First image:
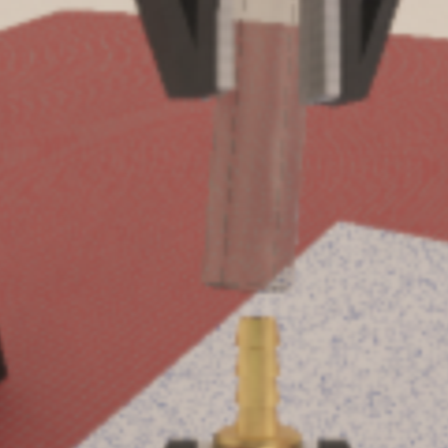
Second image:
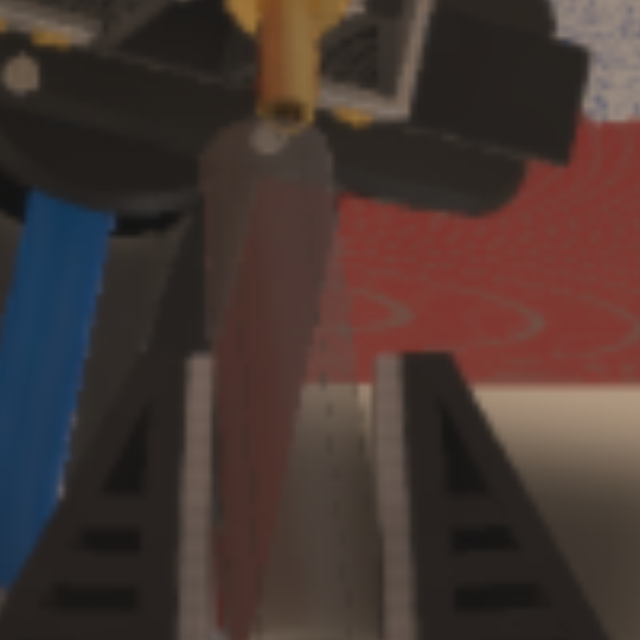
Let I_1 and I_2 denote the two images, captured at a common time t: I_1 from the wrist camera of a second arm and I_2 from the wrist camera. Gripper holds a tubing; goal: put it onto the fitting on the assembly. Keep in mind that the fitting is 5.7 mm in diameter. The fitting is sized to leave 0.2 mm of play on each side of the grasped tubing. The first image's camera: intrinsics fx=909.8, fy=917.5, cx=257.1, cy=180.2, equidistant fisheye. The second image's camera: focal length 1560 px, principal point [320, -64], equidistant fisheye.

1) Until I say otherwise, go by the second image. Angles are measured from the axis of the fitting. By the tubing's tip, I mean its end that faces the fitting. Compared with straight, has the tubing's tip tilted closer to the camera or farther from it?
Closer to the camera.

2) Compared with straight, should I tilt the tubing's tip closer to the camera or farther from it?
Farther from the camera.

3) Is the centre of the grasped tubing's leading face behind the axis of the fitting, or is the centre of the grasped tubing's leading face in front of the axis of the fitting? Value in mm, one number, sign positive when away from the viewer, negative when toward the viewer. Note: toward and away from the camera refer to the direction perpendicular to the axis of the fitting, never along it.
1.1

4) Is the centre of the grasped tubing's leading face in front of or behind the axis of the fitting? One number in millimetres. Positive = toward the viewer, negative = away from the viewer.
-1.1

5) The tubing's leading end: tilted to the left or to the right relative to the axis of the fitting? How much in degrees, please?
4 deg left

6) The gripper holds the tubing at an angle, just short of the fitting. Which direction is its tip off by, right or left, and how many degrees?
Left, 4 degrees

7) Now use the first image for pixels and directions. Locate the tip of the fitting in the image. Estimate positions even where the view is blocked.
[257, 317]

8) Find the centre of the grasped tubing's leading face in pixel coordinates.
[247, 287]

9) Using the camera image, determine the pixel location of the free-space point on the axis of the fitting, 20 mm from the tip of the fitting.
[257, 150]

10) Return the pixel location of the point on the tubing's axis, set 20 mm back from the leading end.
[259, 117]

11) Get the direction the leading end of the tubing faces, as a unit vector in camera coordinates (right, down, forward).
[-0.07, 1.00, -0.03]

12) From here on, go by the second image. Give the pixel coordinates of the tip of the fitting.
[287, 116]

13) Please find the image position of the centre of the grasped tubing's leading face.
[266, 157]

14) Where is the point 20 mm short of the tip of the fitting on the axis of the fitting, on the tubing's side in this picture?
[286, 306]

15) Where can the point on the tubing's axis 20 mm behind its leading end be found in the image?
[282, 359]

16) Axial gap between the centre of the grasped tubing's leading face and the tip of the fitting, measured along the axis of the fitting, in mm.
3.8 mm

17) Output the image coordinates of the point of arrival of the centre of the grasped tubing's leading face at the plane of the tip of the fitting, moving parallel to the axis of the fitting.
[267, 124]

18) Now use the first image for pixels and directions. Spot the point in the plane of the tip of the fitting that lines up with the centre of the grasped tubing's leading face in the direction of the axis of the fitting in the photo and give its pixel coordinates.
[247, 319]
